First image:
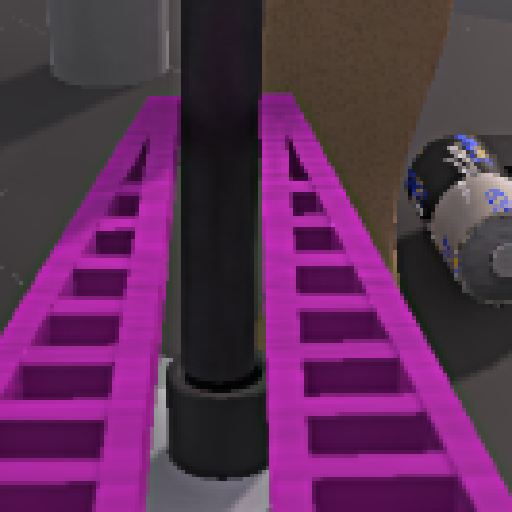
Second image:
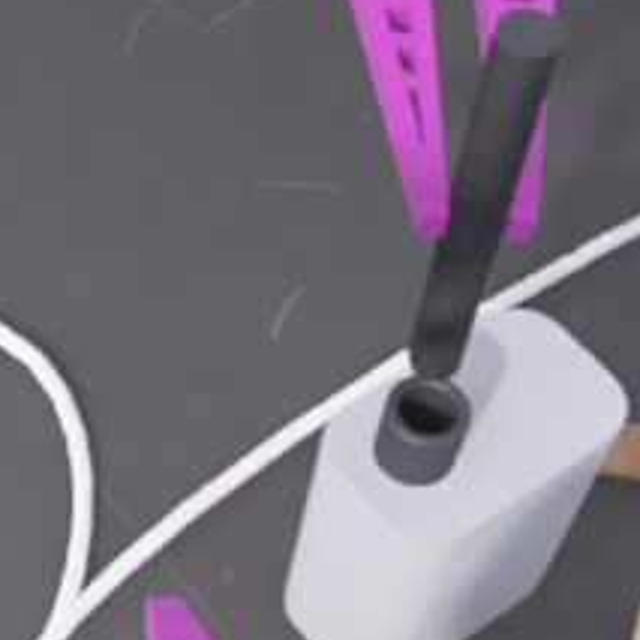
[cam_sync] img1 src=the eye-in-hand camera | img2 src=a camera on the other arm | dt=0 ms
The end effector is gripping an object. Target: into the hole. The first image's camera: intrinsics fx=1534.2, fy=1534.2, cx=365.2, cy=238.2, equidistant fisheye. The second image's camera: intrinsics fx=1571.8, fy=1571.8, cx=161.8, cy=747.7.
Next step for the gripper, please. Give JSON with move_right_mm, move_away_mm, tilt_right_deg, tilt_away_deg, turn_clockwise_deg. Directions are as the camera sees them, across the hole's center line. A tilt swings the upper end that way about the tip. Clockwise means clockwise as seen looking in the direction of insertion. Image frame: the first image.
{"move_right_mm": 0.5, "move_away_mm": 6.9, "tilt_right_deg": -1, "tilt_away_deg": 0, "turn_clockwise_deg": 0}
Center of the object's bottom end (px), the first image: (217, 363)
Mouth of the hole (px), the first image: (221, 369)
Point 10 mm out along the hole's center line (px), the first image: (220, 304)
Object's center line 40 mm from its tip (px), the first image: (220, 72)
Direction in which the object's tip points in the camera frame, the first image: [-0.05, 0.90, 0.43]
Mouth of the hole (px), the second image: (428, 408)
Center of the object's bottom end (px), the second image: (434, 358)
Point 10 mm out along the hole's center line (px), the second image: (441, 372)
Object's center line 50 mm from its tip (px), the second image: (498, 137)
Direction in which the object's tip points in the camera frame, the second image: [-0.03, 0.42, 0.91]
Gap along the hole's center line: 5.0 mm
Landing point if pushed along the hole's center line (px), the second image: (428, 376)
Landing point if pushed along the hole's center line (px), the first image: (218, 395)
